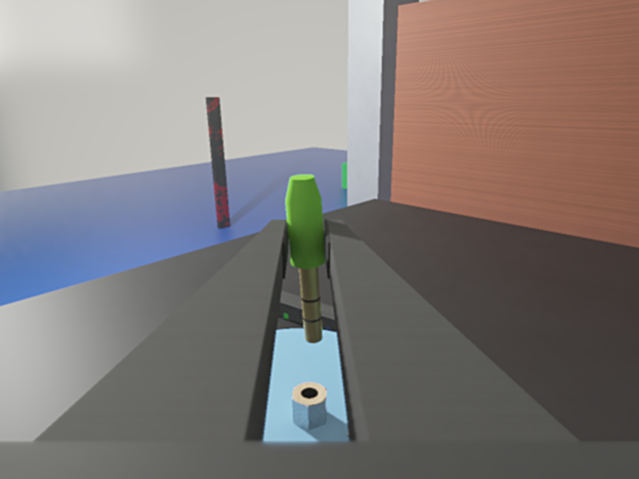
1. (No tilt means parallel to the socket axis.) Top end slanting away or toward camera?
toward
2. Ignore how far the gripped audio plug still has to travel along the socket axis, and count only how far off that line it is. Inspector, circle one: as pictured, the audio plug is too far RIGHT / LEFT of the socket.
Right
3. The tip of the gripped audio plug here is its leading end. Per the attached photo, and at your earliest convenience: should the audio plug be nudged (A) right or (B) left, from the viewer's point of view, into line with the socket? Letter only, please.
B
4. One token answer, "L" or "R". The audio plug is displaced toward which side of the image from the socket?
R
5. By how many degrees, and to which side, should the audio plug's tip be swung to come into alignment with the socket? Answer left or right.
3 degrees, left
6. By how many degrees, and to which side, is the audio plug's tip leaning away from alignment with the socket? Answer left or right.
3 degrees, right
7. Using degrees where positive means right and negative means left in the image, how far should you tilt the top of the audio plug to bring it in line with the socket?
3°
